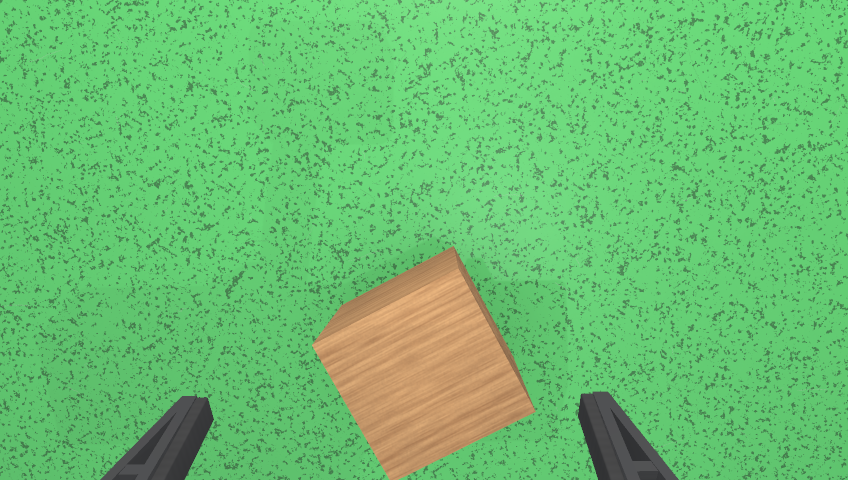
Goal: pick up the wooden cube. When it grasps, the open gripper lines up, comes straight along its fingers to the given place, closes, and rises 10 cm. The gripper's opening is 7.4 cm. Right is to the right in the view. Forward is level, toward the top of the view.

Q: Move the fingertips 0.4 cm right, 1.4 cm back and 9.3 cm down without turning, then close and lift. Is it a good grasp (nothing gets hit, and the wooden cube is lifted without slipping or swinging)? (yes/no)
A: yes

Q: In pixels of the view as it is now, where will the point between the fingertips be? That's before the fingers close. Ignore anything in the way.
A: [425, 335]

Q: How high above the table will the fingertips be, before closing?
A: 2.6 cm
